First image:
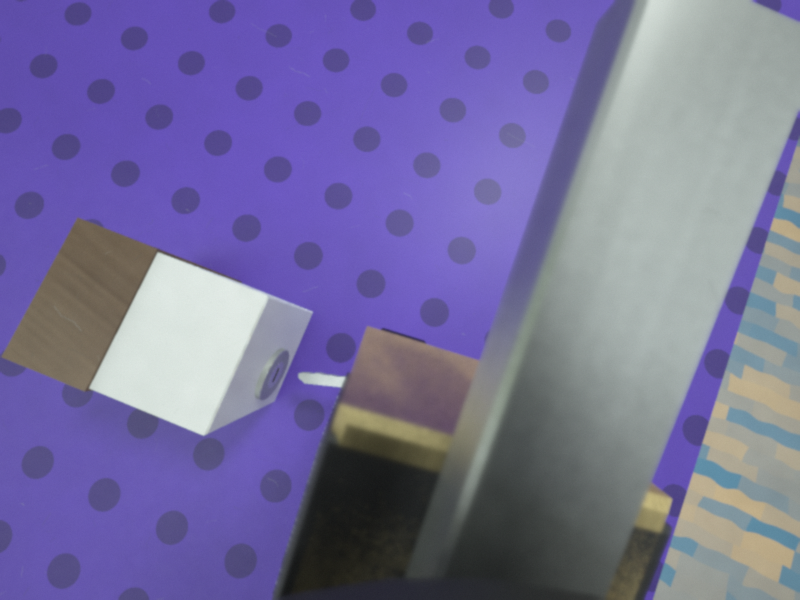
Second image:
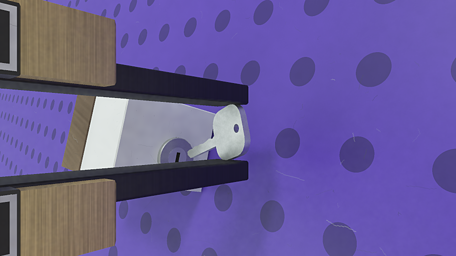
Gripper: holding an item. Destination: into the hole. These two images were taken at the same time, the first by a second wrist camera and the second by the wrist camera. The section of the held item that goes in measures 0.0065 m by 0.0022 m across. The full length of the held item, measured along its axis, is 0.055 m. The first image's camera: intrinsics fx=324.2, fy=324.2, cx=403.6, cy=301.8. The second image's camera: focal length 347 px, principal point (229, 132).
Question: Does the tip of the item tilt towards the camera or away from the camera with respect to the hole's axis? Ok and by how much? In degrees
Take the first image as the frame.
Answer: Away, 16°
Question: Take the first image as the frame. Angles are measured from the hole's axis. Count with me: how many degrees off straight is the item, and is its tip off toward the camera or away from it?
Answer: 16 degrees, away from the camera.
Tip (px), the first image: (299, 375)
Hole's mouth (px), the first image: (275, 375)
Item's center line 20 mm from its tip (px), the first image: (341, 379)
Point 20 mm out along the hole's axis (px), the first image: (316, 391)
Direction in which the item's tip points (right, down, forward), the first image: [-0.98, -0.05, 0.19]
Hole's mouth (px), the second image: (177, 158)
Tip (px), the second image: (189, 153)
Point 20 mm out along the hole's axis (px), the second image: (198, 162)
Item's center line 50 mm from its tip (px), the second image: (238, 128)
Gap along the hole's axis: 10.0 mm
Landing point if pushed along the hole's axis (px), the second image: (179, 151)
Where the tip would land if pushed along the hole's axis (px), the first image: (279, 366)
